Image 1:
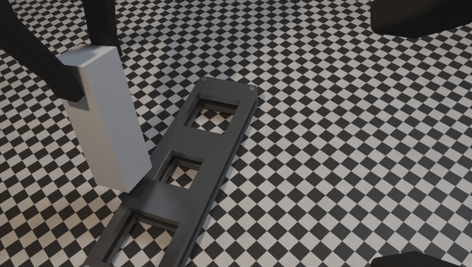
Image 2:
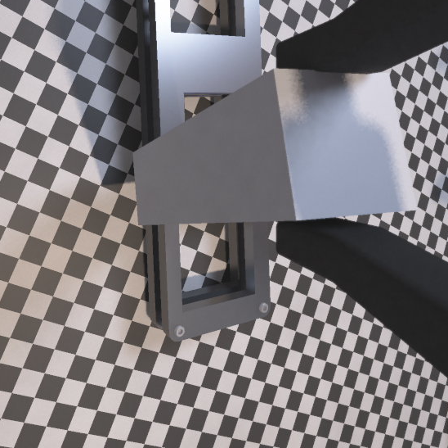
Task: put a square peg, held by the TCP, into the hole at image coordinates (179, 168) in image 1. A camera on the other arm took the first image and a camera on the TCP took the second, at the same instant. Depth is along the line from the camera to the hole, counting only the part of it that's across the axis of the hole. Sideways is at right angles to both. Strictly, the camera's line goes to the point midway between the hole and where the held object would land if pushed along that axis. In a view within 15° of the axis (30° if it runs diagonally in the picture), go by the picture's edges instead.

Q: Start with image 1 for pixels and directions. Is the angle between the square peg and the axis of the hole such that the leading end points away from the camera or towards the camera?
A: towards

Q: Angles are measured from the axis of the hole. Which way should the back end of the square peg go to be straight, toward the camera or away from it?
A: Toward the camera, by 13°.

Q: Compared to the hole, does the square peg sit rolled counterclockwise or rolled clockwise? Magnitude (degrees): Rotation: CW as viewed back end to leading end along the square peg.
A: clockwise, 3 deg

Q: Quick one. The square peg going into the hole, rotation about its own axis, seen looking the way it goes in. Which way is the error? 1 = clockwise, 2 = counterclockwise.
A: 1

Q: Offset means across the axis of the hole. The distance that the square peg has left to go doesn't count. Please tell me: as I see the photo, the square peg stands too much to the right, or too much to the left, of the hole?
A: Too much to the left

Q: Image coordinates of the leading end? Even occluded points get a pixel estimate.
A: [124, 175]

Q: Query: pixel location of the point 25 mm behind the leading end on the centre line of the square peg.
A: [116, 151]

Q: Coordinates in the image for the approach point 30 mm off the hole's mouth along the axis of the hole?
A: [172, 146]

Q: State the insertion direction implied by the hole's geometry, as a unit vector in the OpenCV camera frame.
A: [0.08, 0.66, 0.75]

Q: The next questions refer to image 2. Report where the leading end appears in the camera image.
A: [168, 186]

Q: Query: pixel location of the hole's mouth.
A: [213, 125]

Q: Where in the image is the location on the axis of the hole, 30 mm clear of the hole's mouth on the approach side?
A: [251, 123]

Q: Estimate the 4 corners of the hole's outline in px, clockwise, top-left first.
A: [184, 93], [237, 93], [240, 154], [187, 159]

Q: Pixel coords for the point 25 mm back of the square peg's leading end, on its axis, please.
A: [191, 180]

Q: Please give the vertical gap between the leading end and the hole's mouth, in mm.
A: 12 mm

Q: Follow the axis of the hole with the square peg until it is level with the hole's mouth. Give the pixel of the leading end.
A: [156, 183]

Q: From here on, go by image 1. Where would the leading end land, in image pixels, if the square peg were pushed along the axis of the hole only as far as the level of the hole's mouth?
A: [129, 183]
